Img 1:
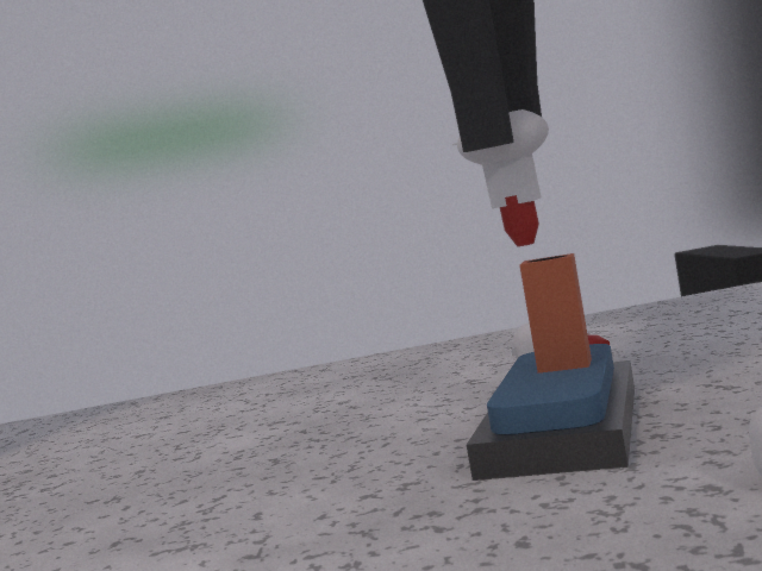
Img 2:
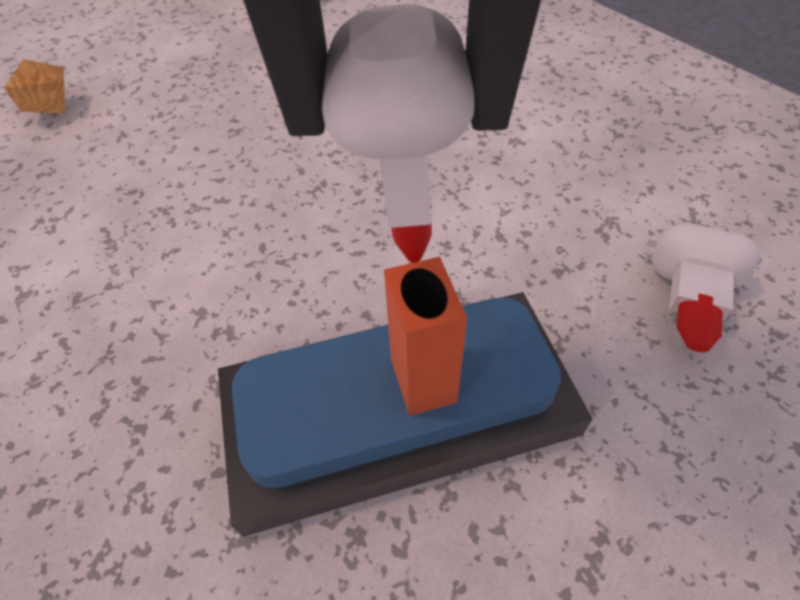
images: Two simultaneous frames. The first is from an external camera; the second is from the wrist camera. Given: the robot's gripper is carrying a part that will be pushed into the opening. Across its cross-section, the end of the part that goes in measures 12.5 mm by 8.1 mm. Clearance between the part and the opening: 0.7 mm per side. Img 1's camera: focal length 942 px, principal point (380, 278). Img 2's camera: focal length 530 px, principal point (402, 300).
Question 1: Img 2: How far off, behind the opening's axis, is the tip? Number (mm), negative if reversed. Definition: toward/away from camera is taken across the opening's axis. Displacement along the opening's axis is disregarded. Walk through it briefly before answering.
Img 2: tip at (414, 251), opening at (423, 292)
Img 1: tip at (525, 244), opening at (547, 258)
Let g be the gap along the axis, d the offset away from img 2's camera, and s the offset to the right in img 2
s ≈ -2.0 mm
In img 2 it looks 8.4 mm out along the axis: 0.62 g + 0.79 d + 0.01 s = 8.4
In img 1 it looks 5.9 mm out along the axis: 1.0 g + 0.03 d + 0.08 s = 5.9
Solving: g = 5.9 mm, d = 6.0 mm
So: +6.0

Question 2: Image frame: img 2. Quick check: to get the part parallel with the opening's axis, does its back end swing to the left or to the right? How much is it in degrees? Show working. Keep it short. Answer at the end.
Tip at (414, 251)
30 mm back along its center line: (401, 124)
If it were straight, that would be at (412, 126)
The difference has a component of 11.1 px to the left
At about 6.14 px/mm, that's 11.1 / 6.14 = 1.8 mm
Its back end leans asin(1.8 / 30) = 3° that way, so its tip points to the right
So: 3 degrees right

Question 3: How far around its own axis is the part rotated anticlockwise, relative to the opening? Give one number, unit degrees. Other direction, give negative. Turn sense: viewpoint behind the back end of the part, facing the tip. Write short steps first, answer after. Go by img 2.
Across its tip, its midline runs from (404, 252) to (423, 251)
Matched to the opening, that would run from (404, 254) to (423, 249)
So it's rolled about 14° clockwise
So: -14

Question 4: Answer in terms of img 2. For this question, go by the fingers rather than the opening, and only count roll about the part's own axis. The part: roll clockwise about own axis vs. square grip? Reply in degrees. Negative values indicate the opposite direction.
-1

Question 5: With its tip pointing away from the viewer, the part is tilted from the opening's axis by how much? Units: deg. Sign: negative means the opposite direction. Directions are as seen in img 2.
-1

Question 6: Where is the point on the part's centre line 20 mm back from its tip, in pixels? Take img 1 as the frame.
(513, 188)

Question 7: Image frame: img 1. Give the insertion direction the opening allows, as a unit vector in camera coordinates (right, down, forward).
[0.18, 0.98, 0.07]

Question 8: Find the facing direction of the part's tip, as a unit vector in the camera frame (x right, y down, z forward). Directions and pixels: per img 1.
[0.23, 0.97, 0.11]

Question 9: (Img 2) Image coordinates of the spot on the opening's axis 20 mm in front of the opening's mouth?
(424, 223)

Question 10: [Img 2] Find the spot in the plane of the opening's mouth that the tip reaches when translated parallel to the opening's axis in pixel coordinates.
(414, 270)

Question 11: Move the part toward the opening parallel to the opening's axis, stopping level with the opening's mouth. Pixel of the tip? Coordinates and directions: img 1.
(528, 261)

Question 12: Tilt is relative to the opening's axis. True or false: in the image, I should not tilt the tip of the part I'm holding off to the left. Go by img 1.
False
